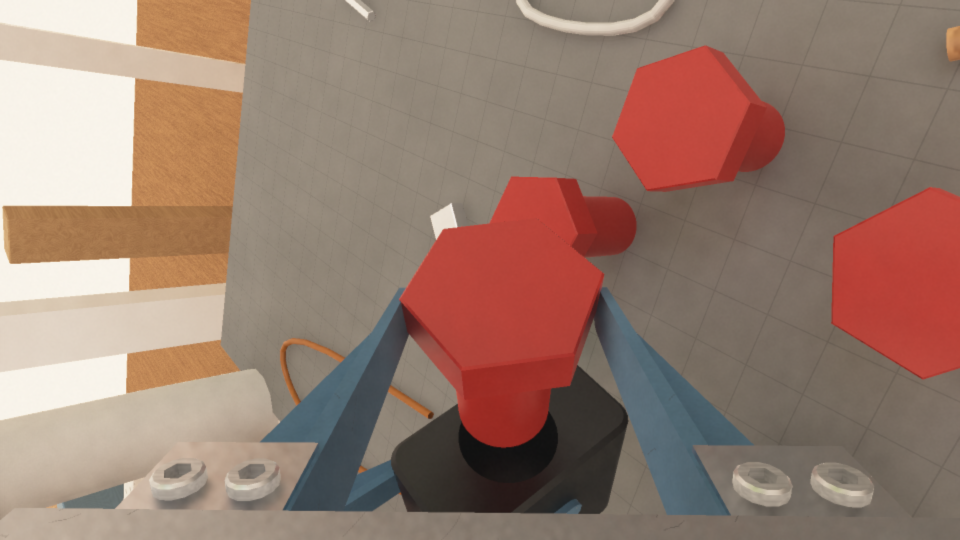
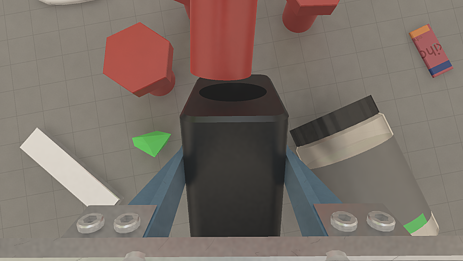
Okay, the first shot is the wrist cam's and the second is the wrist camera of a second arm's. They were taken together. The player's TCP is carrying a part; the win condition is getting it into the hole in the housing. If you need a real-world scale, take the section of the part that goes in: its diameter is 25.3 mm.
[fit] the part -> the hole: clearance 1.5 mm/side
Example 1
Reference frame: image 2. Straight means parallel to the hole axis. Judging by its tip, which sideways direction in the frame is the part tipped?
Left

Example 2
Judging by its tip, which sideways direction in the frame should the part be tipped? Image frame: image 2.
Right

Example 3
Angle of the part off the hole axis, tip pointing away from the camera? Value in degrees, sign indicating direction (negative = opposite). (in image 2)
2

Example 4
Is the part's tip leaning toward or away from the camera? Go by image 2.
It's leaning away from the camera.

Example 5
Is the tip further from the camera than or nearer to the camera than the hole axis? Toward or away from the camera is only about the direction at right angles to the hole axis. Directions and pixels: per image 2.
Further
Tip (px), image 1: (503, 404)
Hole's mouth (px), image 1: (507, 435)
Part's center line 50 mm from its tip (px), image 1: (502, 295)
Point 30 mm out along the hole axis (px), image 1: (505, 374)
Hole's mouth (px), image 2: (232, 91)
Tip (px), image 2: (220, 72)
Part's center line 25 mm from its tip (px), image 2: (223, 6)
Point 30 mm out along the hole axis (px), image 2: (232, 13)
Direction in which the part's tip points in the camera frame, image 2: [-0.06, 0.90, 0.42]
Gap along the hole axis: 7 mm
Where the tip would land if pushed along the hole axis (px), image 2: (221, 89)
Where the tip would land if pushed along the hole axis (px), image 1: (503, 418)
